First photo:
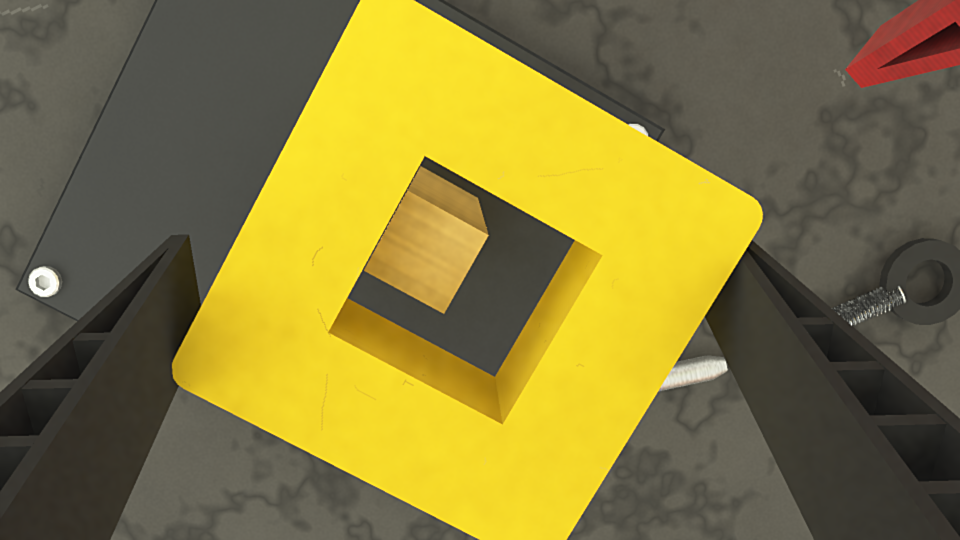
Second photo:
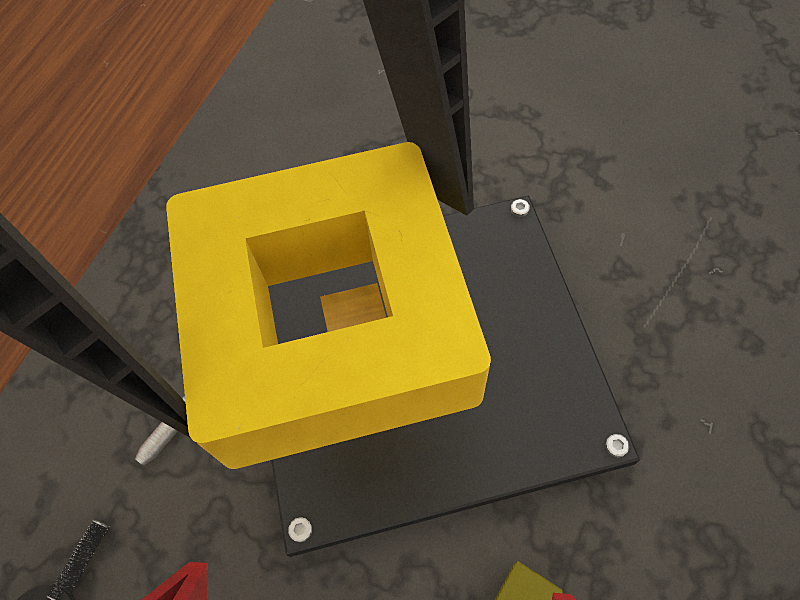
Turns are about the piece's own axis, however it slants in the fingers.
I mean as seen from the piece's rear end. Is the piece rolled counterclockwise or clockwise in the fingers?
Clockwise
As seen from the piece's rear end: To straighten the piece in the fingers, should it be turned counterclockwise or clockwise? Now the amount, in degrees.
30.2° counterclockwise
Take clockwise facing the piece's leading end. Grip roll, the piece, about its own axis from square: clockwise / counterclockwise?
Counterclockwise
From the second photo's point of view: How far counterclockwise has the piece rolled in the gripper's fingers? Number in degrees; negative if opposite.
-30.2
